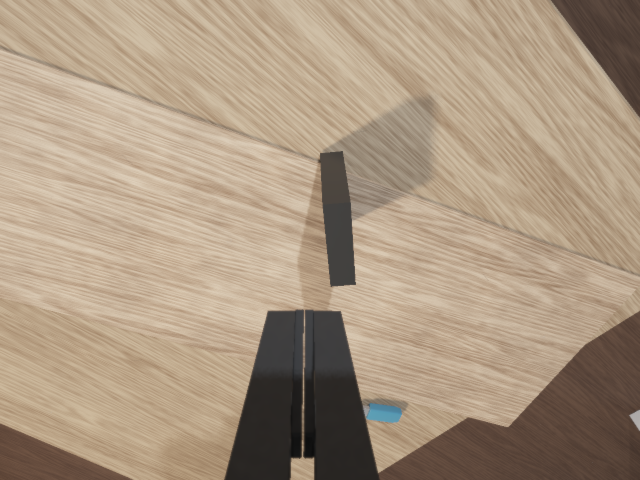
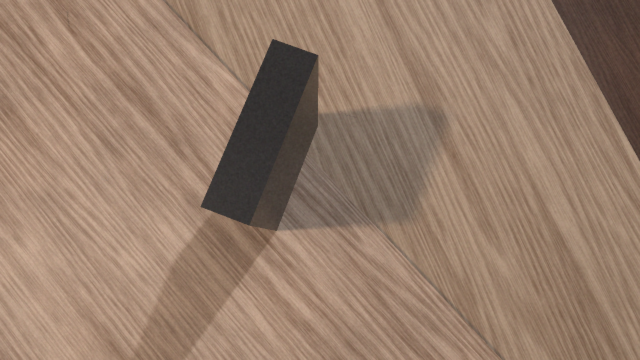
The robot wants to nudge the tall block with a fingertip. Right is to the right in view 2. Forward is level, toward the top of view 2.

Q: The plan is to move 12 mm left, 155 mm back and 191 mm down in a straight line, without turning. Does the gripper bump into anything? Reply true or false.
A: false
